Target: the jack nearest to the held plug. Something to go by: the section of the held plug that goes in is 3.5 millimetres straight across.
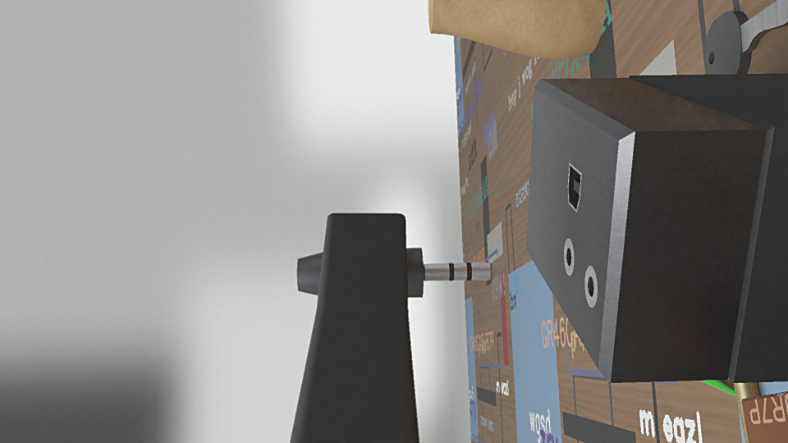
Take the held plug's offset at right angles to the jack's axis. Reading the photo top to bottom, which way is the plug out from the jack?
Toward the top

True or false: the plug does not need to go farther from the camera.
True

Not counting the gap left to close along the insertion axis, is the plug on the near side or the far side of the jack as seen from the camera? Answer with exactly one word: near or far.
far
